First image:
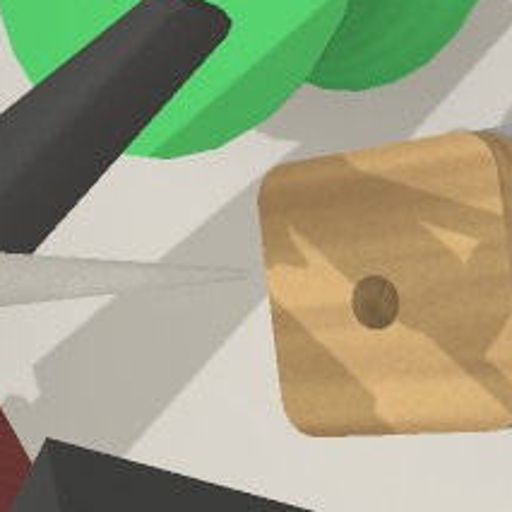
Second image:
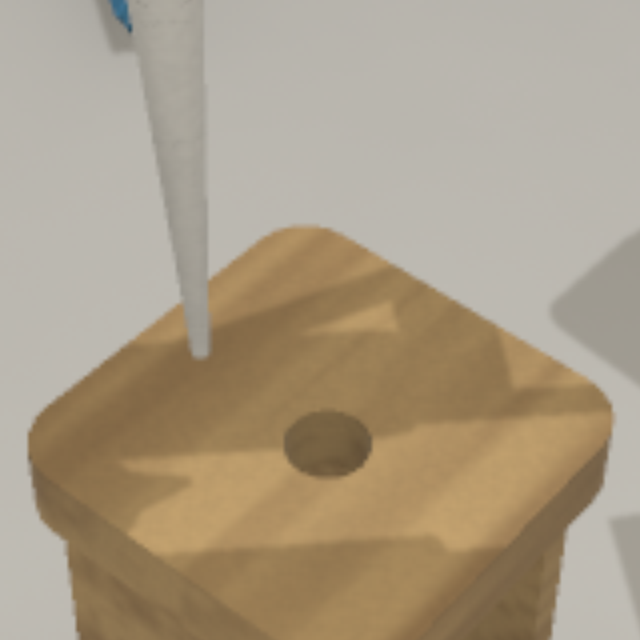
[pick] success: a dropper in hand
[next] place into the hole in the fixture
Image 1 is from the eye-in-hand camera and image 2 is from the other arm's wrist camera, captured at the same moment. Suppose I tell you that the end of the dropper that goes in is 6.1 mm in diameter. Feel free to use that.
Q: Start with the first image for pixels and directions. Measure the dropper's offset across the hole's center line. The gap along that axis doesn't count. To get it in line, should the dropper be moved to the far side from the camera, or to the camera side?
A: To the camera side, 7.8 mm.
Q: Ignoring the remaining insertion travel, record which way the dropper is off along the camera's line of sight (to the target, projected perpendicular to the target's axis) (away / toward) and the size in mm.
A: Away, 7.8 mm
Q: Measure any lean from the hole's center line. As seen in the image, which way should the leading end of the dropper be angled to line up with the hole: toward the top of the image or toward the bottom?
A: top
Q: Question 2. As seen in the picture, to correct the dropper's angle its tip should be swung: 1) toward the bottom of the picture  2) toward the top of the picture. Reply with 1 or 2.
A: 2
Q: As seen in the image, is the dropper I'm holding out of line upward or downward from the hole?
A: upward
